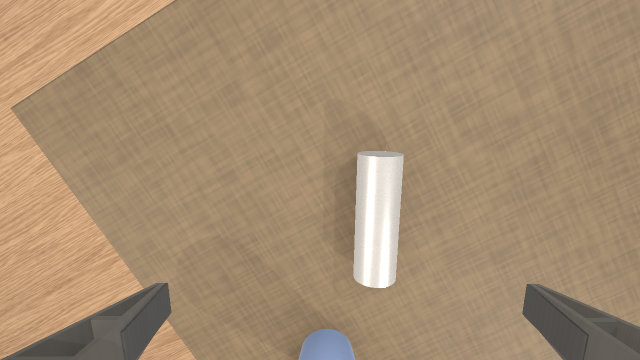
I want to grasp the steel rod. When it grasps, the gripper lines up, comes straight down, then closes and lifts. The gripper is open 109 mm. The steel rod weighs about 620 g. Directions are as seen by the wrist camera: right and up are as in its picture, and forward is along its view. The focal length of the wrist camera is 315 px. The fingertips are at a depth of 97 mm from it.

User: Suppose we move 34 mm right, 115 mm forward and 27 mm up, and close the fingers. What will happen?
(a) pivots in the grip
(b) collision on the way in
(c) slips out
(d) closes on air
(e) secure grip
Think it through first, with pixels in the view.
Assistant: Open fingertips: [301, 193] and [463, 193]
Their height above the table: 35 mm
Way in: clear.
Between the pads: nothing. They close 2 mm short of it.
Answer: d

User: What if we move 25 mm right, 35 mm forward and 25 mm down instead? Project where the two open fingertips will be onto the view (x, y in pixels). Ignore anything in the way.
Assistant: [269, 325] and [529, 326]

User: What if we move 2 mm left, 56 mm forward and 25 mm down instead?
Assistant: [219, 307] and [444, 308]
